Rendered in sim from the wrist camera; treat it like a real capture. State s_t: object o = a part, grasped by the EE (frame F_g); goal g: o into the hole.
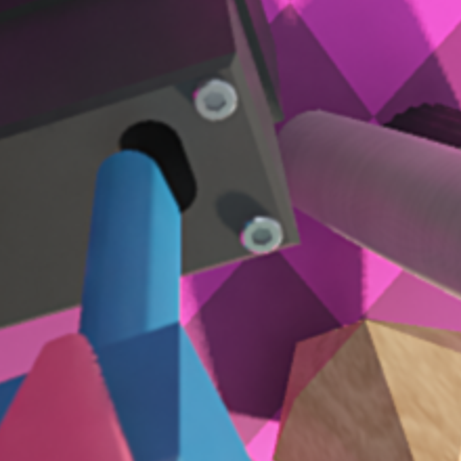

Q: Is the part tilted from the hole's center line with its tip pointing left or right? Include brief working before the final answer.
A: Tip at (138,199)
50 mm back along its center line: (126,402)
If it were straight, that would be at (139,393)
The difference has a component of 12.9 px left
At about 8.16 px/mm, that's 12.9 / 8.16 = 1.6 mm
Its rear end leans asin(1.6 / 50) = 2° that way, so its tip points right
Final answer: Right
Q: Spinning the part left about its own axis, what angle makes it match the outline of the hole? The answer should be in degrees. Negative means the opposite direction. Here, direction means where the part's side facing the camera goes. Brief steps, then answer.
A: Across its tip, its midline runs from (109,209) to (167,188)
Matched to the hole, that would run from (108,207) to (168,190)
So it's rolled about 5° left
Final answer: -5
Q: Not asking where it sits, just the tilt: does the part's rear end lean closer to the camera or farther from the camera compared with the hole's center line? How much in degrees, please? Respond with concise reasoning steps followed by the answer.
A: If it were straight, the part would be seen about 28° from end-on
It's seen about 30° from end-on
Its rear end leans 30 - 28 = 2° farther from the camera, so its tip points closer to the camera
Final answer: Farther, 2°
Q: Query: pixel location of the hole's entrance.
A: (157,169)
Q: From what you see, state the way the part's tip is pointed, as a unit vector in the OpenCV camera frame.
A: [0.05, -0.47, 0.88]
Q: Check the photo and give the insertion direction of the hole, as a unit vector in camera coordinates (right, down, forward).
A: [0.02, -0.45, 0.89]
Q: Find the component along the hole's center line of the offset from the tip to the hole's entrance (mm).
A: 8.0 mm
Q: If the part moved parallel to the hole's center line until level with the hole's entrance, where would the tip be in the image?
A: (138,175)
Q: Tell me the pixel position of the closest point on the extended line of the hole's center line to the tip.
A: (158,192)
